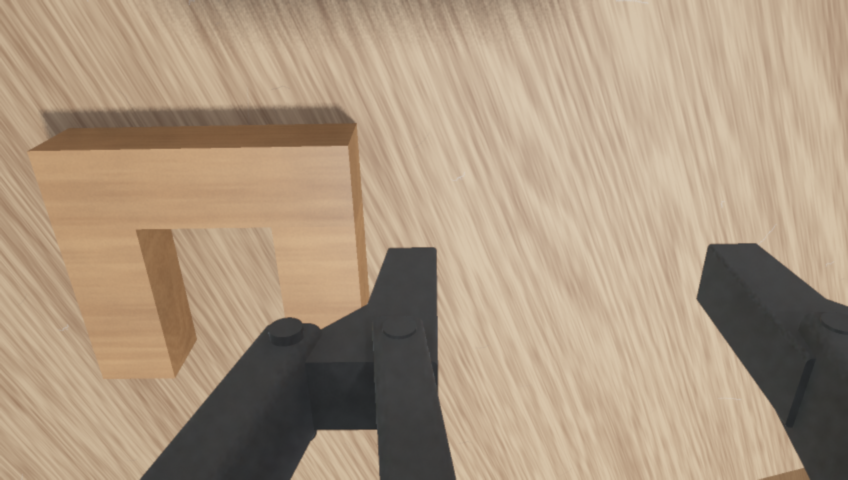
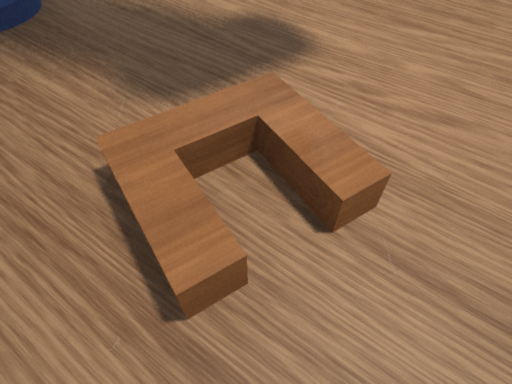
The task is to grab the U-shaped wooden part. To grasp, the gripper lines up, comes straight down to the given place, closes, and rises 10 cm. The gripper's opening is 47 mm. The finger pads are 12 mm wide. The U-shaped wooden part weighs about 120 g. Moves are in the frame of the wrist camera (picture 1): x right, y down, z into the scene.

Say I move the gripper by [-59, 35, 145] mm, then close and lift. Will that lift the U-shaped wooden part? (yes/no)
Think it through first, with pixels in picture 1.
Open fingertips: [287, 340] and [400, 339]
Their height above the table: 15 mm
Way in: clear.
The fingers overlap it by 12 mm from their tips.
Width at the pads: 29 mm
Once gripped, the pads press on it head-on.
Weight: about 120 g
Center of mass: [220, 241], 60 mm horizontally from the middle of where it's gripped
The pads can hold that.
Answer: yes
